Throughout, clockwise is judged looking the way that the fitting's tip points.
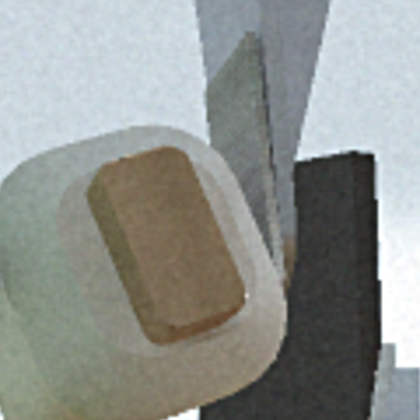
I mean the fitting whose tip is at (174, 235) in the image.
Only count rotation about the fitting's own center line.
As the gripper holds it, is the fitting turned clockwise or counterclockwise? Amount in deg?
17.4° clockwise
